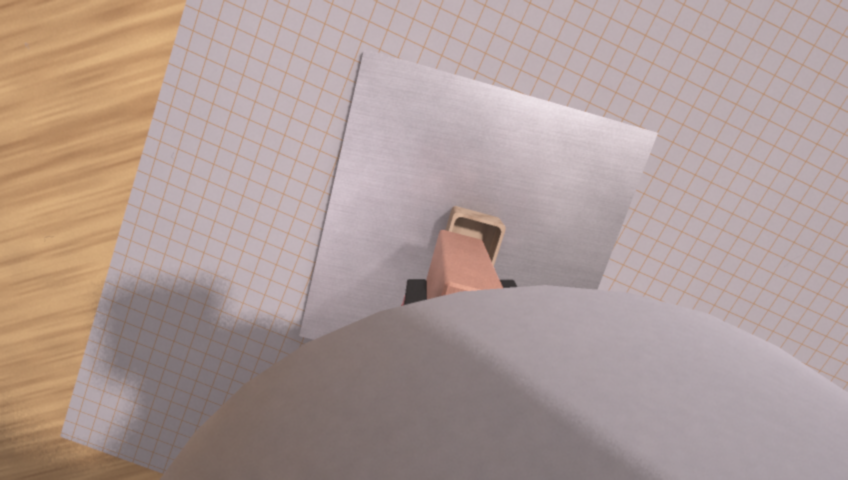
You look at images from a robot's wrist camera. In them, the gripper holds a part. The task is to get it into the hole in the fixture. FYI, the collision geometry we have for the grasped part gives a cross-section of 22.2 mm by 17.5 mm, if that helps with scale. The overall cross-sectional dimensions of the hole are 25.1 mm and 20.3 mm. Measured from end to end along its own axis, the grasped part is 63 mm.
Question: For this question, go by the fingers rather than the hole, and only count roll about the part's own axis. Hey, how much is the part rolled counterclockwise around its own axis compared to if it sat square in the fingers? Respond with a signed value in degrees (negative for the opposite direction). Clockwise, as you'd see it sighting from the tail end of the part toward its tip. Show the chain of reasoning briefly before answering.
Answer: Across its tip, its midline runs from (434, 255) to (473, 265)
Square in the fingers, that would run from (434, 260) to (474, 260)
So it's rolled about 14° clockwise
So: -14
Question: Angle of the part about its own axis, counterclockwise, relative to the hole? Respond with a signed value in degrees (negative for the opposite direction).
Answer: 1
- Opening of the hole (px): (471, 249)
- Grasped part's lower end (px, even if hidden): (454, 260)
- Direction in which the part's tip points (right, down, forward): [0.01, -0.25, 0.97]
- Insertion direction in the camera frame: [0.01, -0.25, 0.97]
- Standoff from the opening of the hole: 14.4 mm
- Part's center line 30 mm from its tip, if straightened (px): (458, 286)
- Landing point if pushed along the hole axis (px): (452, 250)
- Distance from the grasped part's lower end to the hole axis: 8.0 mm
